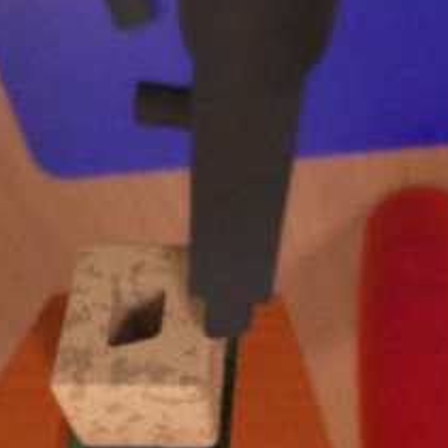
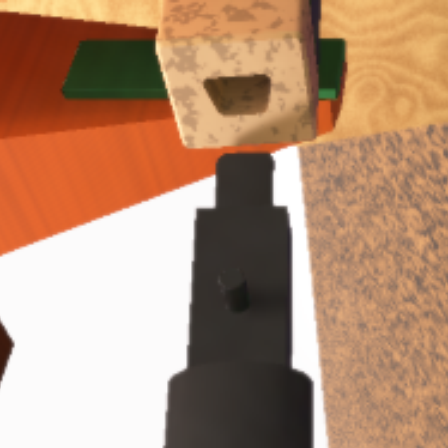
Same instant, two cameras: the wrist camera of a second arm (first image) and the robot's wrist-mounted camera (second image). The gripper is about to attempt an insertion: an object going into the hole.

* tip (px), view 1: (230,314)
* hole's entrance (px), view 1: (137,310)
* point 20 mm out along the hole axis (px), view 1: (64,81)
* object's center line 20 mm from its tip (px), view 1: (251,84)
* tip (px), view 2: (248,162)
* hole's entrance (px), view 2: (239,96)
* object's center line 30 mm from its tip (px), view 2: (238,438)
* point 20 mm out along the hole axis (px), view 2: (225,254)
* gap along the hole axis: 0.03 cm
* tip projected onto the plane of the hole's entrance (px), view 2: (248,160)
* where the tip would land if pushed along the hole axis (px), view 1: (230,316)
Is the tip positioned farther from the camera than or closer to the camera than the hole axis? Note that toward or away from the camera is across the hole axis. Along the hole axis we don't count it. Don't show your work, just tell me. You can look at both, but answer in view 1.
closer
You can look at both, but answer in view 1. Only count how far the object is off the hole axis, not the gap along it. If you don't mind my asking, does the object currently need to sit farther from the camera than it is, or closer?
farther
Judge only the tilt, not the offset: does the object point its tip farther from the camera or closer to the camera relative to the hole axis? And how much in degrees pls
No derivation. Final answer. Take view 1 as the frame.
farther, 2°
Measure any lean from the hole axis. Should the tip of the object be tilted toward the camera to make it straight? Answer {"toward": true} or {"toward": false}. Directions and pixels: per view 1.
{"toward": true}
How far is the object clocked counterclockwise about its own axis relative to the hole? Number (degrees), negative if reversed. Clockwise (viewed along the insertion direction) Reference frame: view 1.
-2
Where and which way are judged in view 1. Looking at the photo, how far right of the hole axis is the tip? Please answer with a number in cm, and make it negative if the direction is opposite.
0.62
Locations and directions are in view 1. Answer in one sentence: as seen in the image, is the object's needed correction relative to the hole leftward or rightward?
Its needed correction is leftward.
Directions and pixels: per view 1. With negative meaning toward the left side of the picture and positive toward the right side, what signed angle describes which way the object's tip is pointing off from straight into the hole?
-8°
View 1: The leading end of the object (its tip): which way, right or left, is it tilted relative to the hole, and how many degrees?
Left, 8°
